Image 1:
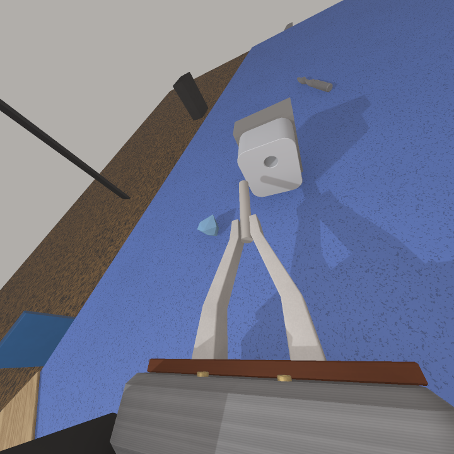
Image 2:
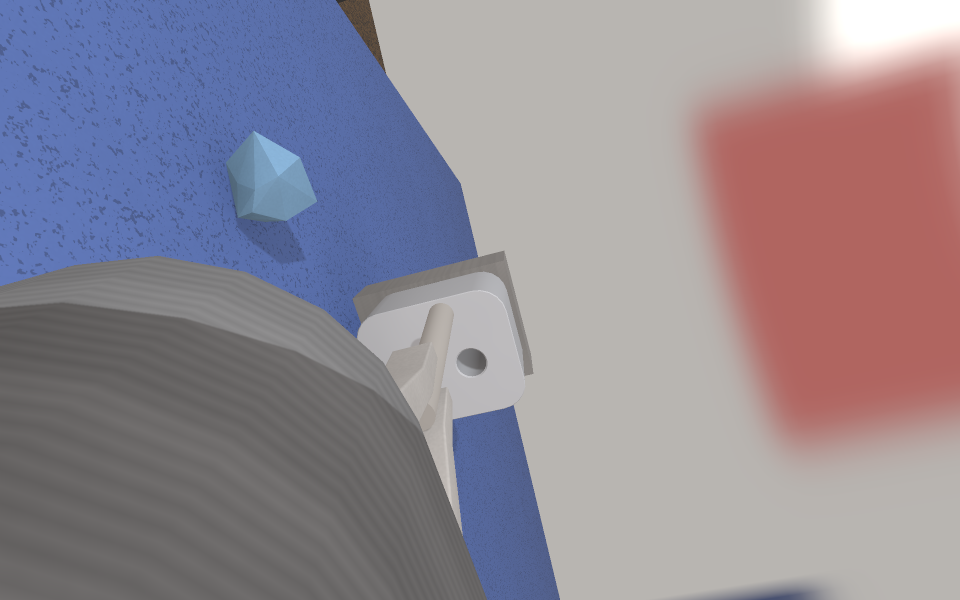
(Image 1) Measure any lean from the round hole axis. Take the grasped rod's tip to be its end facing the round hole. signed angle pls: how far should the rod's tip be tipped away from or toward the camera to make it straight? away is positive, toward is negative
-2.1°

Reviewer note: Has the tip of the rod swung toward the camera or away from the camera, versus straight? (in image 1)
The tip has swung 2.1° away from the camera.

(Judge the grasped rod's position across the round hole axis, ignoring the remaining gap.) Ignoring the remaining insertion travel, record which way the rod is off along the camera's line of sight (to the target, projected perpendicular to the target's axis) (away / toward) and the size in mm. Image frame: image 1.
Away, 10.7 mm

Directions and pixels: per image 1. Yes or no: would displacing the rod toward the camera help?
Yes

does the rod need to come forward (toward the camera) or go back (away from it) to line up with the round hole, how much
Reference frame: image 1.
forward, 10.7 mm

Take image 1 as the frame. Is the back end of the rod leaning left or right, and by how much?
Right, 5.2°

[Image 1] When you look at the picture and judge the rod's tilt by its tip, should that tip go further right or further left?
The tip should go further right.

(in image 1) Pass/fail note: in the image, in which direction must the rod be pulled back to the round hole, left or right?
Right

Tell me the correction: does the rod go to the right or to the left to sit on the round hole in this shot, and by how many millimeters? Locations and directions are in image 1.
To the right, 23.7 millimeters
